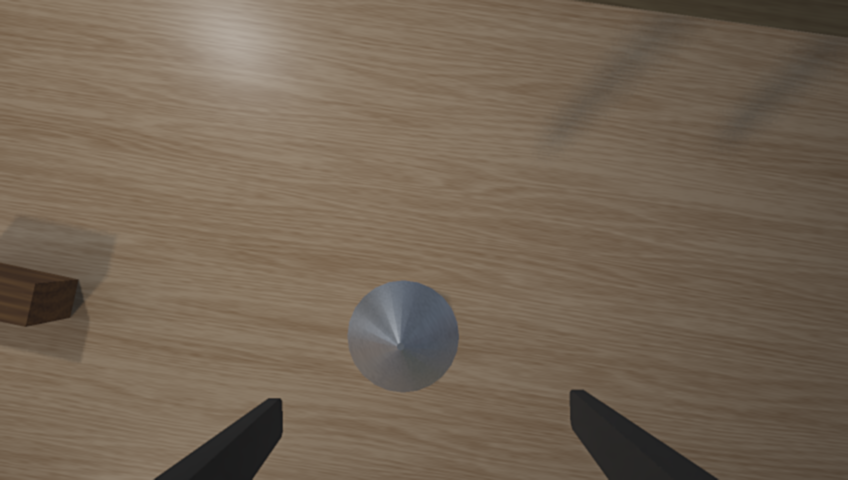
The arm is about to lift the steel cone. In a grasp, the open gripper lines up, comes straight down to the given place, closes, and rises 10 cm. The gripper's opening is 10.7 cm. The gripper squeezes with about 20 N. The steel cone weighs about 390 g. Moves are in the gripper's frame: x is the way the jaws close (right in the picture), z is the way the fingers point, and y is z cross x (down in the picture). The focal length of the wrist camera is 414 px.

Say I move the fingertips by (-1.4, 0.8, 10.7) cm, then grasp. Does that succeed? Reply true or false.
false

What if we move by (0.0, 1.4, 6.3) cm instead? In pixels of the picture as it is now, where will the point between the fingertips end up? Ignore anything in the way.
(427, 390)

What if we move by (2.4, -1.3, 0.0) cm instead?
(490, 373)

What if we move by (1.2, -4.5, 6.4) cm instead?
(445, 277)

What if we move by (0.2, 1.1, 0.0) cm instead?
(430, 440)

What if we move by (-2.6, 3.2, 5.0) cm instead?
(375, 437)

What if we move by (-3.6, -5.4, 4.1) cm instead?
(346, 264)

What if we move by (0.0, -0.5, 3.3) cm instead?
(425, 372)

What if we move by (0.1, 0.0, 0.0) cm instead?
(428, 411)
